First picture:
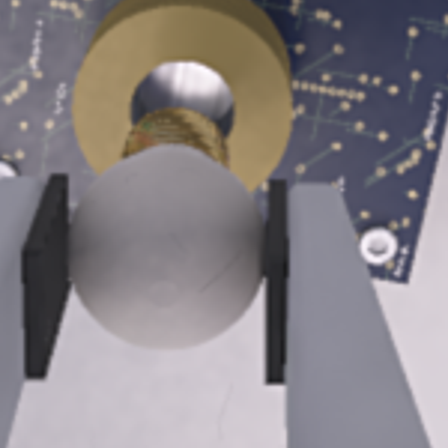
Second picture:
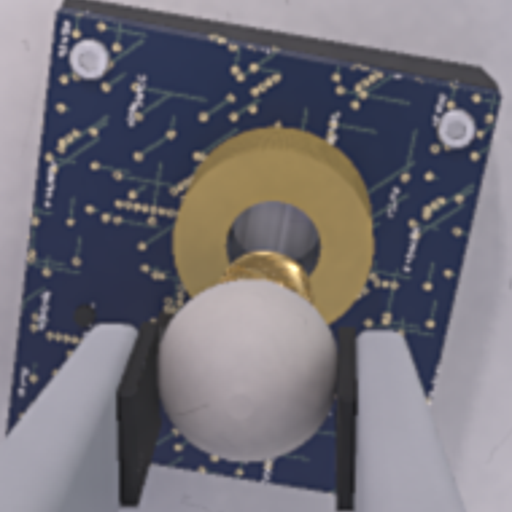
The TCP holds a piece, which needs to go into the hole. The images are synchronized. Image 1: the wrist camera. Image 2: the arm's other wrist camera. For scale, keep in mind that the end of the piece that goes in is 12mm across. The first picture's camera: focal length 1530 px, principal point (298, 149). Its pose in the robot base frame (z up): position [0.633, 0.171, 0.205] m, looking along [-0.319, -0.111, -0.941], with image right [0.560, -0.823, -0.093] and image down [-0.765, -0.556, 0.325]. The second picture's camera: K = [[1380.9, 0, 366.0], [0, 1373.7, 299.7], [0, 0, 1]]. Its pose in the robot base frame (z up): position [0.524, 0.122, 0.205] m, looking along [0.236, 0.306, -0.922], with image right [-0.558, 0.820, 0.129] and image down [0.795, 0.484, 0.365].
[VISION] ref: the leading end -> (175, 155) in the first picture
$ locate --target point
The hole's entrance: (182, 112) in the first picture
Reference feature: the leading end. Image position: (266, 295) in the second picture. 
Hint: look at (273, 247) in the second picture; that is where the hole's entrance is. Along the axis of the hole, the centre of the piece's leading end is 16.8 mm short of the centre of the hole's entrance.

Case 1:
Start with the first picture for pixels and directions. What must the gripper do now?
Move the piece 0.8 mm to the far side. Then guide it straight in.
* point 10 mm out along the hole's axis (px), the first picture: (177, 140)
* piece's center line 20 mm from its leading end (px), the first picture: (169, 230)
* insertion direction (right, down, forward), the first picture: [-0.02, -0.35, 0.94]
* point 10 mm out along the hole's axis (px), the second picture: (269, 271)
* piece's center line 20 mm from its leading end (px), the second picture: (252, 355)
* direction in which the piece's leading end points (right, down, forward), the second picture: [0.01, -0.33, 0.94]
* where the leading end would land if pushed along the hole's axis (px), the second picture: (272, 252)
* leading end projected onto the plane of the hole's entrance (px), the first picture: (183, 106)
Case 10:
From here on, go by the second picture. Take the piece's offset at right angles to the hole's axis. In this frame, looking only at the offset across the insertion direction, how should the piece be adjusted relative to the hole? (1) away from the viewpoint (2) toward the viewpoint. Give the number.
2
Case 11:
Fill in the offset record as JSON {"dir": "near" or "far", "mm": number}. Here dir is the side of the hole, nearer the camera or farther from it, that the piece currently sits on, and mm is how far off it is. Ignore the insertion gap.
{"dir": "far", "mm": 0.8}
